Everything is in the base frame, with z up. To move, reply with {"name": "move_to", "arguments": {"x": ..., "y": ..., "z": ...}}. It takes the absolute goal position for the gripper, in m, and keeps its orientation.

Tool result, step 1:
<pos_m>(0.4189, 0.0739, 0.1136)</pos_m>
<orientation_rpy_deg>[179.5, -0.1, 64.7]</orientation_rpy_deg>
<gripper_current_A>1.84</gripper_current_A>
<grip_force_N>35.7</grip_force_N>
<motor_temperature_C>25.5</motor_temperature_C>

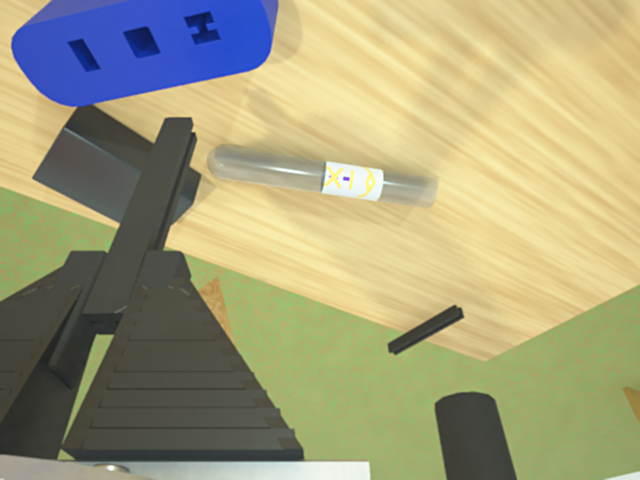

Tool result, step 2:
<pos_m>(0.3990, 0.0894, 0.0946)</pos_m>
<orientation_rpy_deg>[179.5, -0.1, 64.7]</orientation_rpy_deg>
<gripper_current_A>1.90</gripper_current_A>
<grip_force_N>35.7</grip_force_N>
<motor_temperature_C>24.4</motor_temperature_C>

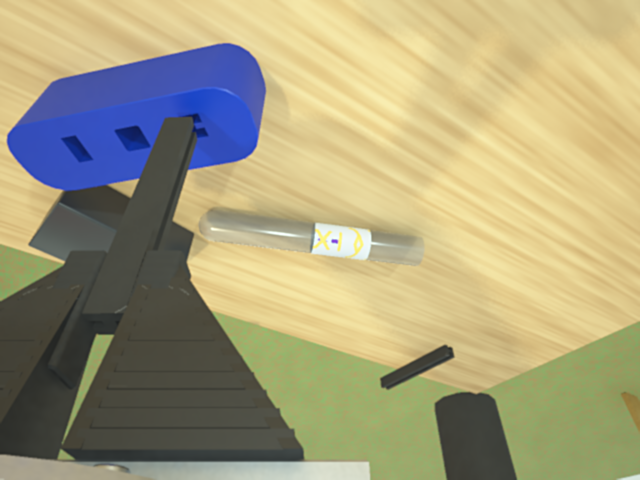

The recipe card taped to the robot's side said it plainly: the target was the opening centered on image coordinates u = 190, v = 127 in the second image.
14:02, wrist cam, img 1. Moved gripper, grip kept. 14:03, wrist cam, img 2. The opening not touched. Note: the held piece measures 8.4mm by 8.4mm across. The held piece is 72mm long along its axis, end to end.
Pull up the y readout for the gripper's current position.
0.0894 m
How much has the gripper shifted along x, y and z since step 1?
(-0.0199, 0.0155, -0.0190)
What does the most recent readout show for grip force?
35.7 N
